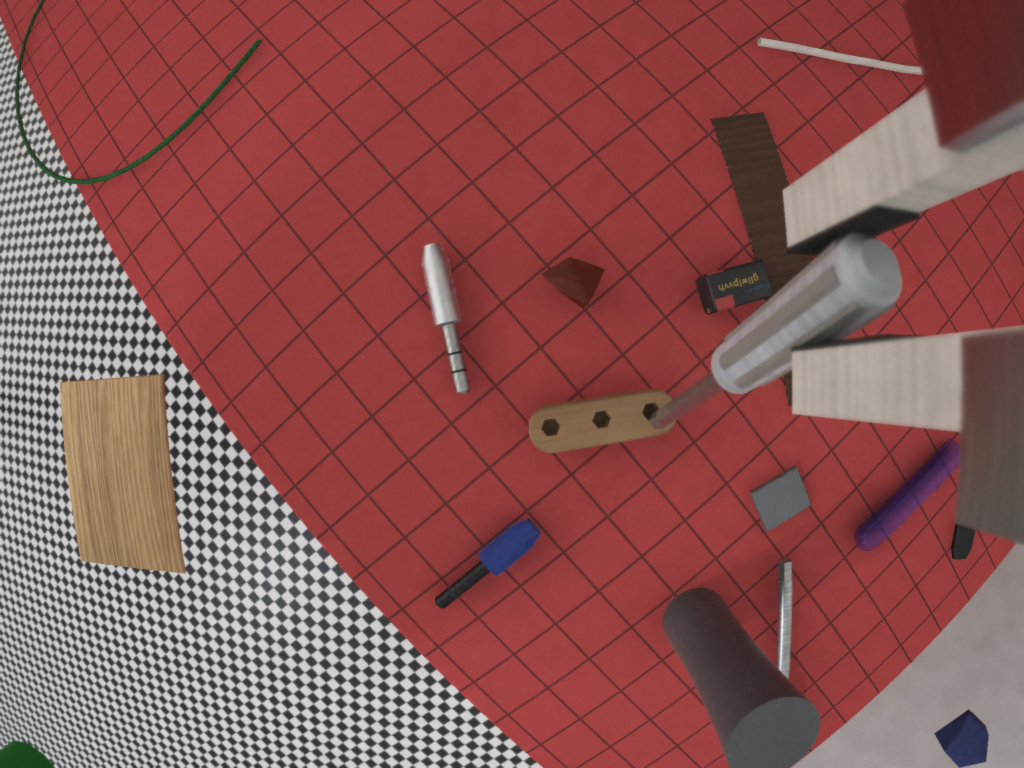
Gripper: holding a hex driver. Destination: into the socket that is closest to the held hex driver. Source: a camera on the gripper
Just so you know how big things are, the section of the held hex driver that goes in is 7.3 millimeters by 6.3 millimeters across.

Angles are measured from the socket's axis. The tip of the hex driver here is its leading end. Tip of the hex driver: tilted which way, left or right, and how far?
5° to the left
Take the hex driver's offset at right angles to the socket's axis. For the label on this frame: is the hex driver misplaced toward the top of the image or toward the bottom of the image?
Bottom
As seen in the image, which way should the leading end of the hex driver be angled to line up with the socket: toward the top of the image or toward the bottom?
top
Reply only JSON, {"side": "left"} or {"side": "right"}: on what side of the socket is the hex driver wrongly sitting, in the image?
{"side": "right"}
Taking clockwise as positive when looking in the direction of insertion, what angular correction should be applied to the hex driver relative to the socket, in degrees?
-8°
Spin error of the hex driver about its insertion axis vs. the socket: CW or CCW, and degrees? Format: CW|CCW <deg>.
CW 8
